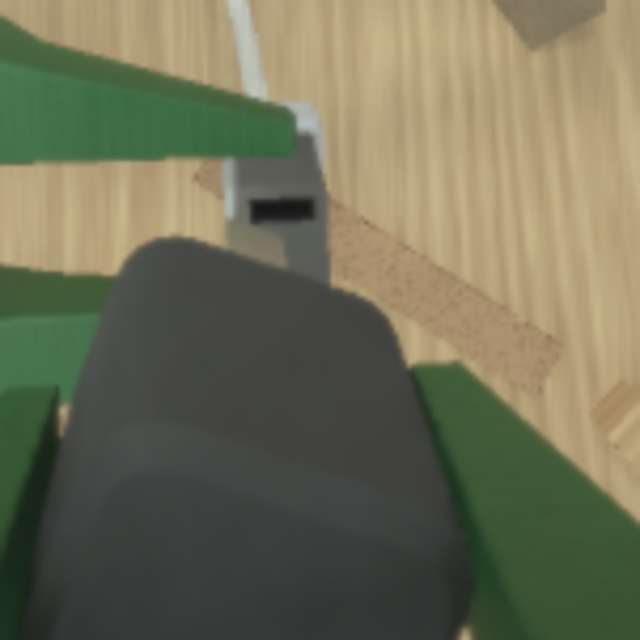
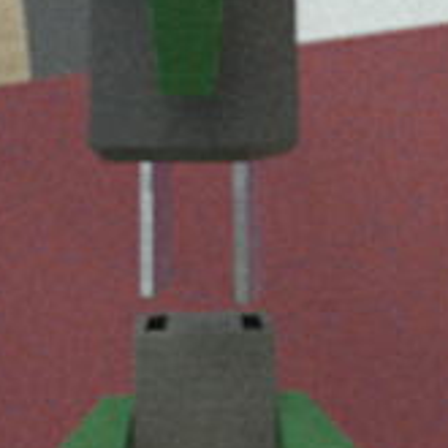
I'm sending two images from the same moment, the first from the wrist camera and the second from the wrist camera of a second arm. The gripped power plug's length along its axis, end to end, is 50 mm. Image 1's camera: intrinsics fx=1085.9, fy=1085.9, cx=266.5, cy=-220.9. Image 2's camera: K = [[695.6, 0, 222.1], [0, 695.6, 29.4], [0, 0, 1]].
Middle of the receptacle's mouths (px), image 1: [284, 266]
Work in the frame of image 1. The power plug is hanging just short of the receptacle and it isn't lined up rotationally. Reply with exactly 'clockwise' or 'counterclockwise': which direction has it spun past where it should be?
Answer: clockwise
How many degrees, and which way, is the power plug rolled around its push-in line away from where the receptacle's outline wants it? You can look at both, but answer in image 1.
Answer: 22° clockwise.
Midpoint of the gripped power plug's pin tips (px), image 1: [232, 286]
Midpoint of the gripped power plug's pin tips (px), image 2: [202, 296]
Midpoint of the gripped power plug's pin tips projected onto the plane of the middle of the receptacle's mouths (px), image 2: [202, 335]
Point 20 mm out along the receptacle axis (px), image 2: [202, 170]
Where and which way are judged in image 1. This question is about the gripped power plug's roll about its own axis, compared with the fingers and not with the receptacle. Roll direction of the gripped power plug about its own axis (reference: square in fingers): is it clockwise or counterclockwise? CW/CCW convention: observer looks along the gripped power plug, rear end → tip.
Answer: Clockwise
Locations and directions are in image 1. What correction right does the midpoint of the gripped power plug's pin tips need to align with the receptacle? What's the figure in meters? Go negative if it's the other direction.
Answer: 0.0060
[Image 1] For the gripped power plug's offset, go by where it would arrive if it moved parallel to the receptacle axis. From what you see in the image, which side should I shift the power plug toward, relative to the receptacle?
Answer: The right
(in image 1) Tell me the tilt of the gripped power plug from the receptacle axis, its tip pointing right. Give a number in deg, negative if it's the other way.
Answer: 0
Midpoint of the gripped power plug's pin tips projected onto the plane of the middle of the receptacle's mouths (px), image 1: [231, 267]
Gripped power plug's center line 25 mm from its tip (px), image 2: [200, 98]
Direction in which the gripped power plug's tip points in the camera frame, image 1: [-0.05, 0.01, 1.00]
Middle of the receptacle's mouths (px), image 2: [204, 322]
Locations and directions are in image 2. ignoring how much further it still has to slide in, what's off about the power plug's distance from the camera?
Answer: it's too close
